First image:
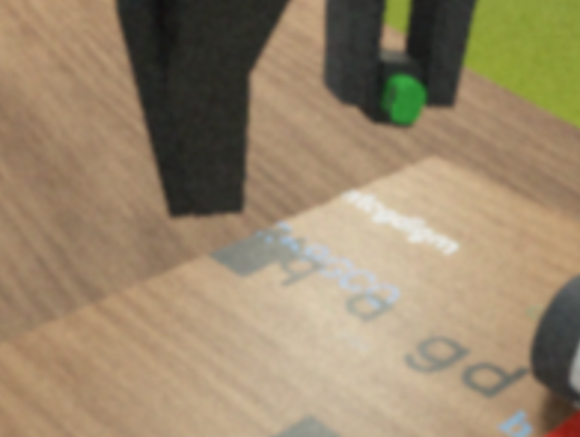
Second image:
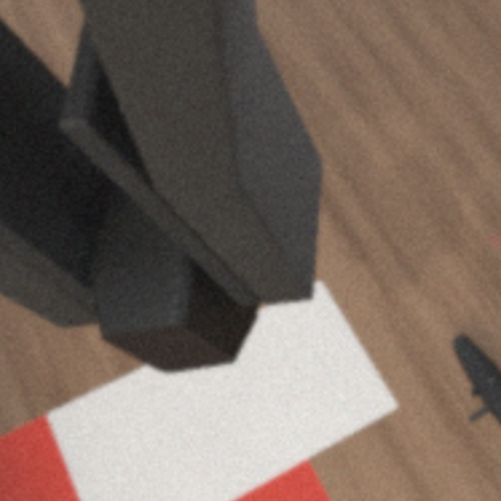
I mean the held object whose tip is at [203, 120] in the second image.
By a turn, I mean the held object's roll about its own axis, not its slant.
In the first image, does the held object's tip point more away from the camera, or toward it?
Toward

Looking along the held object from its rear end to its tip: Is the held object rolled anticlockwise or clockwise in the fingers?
Anticlockwise

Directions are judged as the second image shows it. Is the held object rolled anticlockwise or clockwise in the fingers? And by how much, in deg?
Anticlockwise, 6 degrees

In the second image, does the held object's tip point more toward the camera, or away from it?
Away

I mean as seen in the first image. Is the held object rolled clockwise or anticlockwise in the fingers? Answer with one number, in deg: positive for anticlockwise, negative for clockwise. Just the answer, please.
-6

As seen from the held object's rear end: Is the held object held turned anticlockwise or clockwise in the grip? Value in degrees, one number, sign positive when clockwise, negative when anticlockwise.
-6
